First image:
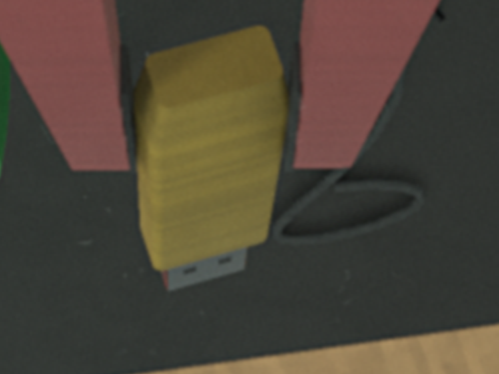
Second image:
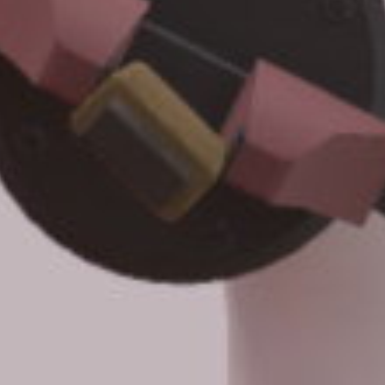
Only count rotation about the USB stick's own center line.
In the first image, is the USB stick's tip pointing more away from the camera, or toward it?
Away
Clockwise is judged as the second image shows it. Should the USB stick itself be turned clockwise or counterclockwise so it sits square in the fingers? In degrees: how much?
Counterclockwise, 17 degrees
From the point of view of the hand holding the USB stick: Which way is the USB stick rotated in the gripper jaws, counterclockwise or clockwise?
Counterclockwise
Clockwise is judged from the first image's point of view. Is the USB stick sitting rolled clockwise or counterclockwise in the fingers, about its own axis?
Counterclockwise
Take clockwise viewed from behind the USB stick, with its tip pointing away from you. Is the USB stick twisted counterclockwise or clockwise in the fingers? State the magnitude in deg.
Counterclockwise, 17 degrees
